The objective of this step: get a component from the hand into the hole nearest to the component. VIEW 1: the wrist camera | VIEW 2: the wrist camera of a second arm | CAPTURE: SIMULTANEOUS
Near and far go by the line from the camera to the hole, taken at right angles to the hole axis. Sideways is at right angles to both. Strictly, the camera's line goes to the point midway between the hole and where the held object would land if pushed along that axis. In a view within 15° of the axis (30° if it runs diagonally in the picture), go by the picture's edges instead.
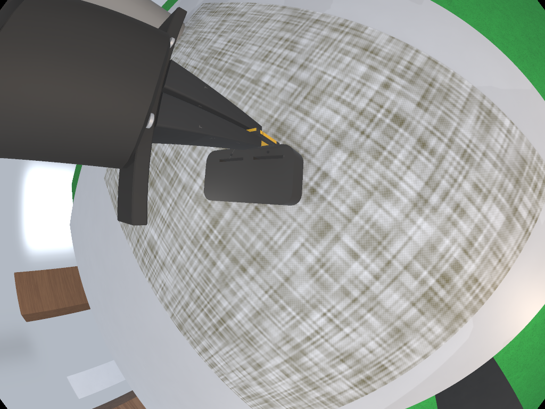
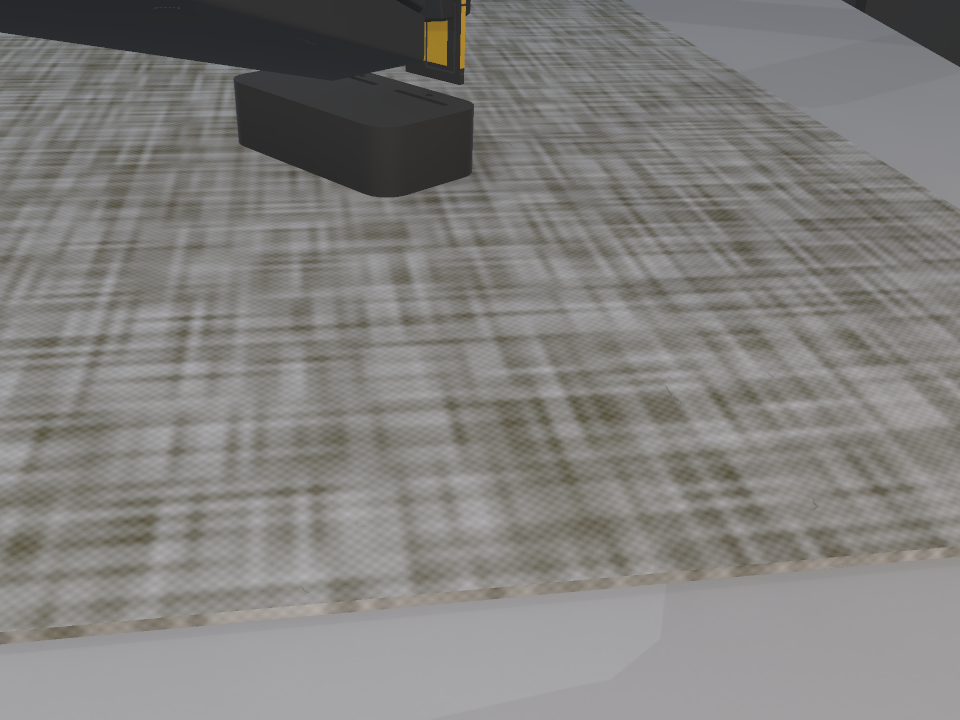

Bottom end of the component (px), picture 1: (264, 146)
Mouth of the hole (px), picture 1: (267, 157)
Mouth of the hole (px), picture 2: (420, 97)
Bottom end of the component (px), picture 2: (434, 77)
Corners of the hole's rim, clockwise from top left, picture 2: (392, 90), (397, 89), (449, 104), (443, 105)
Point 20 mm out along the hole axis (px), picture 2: (420, 34)
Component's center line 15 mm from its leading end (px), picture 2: (434, 30)
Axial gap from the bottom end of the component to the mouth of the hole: 5.2 mm
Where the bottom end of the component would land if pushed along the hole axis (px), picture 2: (434, 93)
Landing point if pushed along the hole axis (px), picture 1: (267, 148)
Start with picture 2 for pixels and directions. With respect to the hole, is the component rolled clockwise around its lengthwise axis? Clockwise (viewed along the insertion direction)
No
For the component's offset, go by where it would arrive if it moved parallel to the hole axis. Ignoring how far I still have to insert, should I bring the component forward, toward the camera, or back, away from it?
I should bring it forward.
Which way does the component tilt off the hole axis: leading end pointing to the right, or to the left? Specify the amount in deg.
0 deg
